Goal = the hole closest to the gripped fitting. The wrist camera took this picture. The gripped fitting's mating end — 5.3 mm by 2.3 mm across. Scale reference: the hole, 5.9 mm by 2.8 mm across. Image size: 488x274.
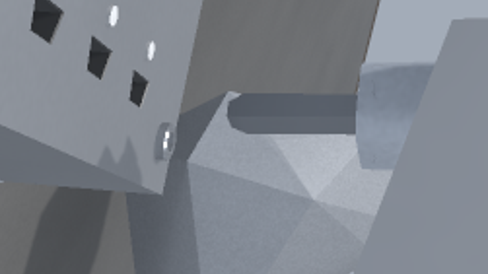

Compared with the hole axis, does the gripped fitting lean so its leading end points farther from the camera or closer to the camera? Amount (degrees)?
2° farther
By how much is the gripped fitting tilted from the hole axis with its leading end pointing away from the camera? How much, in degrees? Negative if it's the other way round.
2
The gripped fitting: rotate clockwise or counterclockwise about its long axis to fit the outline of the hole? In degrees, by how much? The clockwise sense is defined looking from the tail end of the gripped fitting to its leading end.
18° counterclockwise
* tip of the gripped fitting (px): (230, 115)
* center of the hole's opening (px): (138, 90)
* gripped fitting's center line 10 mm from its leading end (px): (323, 115)
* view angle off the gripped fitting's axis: 75°
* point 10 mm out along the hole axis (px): (231, 98)
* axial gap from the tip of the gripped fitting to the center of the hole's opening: 10.2 mm
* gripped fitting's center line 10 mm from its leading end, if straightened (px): (322, 123)
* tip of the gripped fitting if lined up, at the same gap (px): (232, 98)
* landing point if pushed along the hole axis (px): (135, 107)
